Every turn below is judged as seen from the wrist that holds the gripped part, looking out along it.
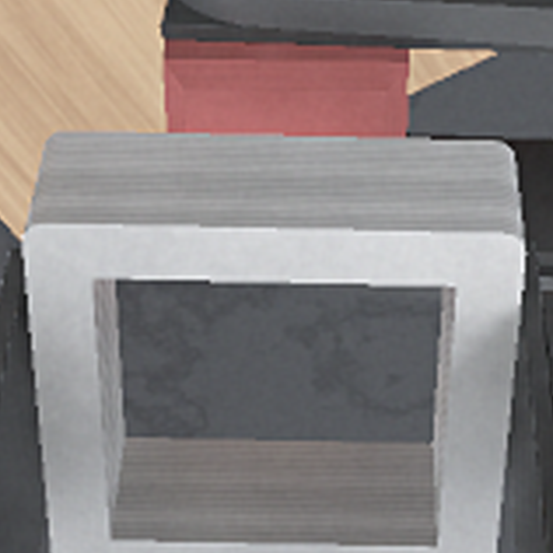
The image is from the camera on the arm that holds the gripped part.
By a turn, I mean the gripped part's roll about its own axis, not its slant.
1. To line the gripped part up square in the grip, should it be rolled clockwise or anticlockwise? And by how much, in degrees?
Anticlockwise, 2 degrees
